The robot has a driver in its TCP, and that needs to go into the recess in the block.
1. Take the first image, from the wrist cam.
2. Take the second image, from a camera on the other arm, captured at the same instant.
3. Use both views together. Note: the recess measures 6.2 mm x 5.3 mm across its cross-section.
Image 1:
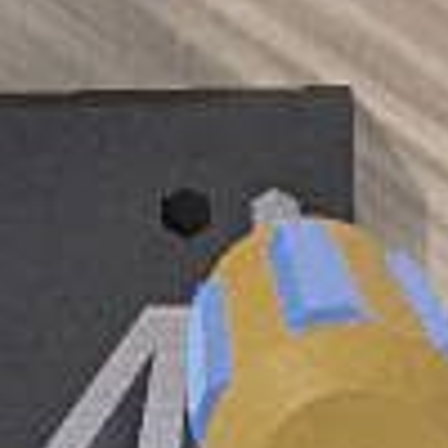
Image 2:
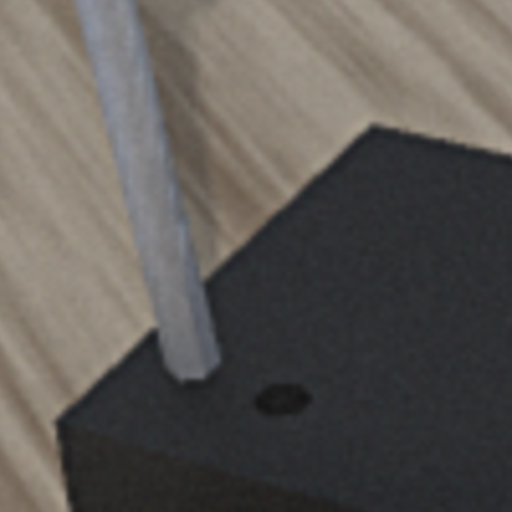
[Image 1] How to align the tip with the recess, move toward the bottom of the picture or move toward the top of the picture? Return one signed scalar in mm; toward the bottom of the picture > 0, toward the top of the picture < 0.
+0.5

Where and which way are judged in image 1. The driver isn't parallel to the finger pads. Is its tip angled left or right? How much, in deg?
left, 4 deg

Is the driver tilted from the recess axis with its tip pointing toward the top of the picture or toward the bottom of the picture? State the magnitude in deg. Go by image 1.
down, 3 deg

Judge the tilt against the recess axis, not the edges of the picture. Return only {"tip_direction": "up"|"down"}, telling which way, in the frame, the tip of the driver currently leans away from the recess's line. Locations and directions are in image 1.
{"tip_direction": "down"}

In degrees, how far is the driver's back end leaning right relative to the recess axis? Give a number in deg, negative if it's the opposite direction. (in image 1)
+4

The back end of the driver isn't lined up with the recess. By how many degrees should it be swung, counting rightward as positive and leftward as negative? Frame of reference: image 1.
-4°
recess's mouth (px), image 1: (186, 213)
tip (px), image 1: (274, 212)
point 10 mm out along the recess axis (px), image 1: (180, 233)
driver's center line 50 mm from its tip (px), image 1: (300, 297)
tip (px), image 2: (194, 367)
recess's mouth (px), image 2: (281, 400)
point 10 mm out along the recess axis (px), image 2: (271, 313)
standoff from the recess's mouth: 1.2 mm
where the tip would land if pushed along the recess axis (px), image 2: (195, 378)
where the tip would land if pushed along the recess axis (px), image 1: (274, 209)

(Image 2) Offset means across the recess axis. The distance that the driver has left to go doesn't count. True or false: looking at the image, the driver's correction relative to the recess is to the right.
True

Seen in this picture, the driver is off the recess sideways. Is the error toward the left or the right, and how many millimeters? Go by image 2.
Toward the left, 8.0 mm
